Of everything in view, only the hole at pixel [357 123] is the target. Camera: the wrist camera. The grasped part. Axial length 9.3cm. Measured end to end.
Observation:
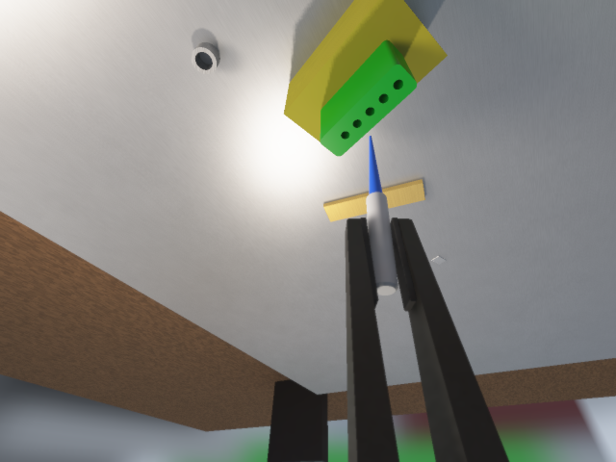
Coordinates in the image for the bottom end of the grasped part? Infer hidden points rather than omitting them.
(370, 136)
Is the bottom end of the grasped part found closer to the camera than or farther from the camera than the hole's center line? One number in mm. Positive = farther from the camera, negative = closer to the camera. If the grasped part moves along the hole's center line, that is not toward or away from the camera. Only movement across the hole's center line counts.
-24
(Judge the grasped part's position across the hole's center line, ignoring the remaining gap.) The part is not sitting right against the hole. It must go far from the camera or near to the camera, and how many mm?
Far from the camera, by 24 mm.
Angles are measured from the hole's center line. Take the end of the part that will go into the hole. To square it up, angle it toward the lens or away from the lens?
Away from the lens
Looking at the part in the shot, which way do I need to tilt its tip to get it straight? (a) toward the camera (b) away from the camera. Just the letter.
b
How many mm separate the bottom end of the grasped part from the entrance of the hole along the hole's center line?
59 mm
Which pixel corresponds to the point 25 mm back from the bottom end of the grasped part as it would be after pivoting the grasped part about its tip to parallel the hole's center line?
(375, 163)
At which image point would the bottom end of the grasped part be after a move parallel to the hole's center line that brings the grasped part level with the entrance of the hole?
(361, 90)
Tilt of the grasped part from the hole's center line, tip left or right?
right
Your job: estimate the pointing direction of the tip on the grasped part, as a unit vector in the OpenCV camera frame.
[0.07, -0.76, 0.64]
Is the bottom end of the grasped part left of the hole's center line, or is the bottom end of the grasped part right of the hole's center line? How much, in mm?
7 mm right
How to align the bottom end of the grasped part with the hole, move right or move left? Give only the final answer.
left
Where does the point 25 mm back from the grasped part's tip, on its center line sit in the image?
(373, 166)
